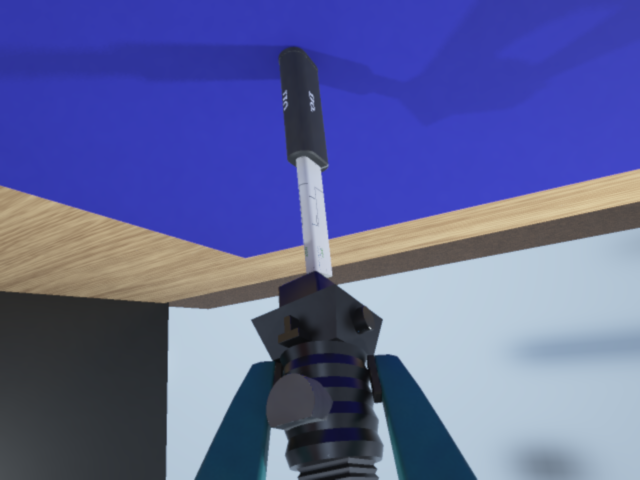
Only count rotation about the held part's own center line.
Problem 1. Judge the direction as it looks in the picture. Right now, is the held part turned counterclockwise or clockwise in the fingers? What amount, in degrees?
31° counterclockwise
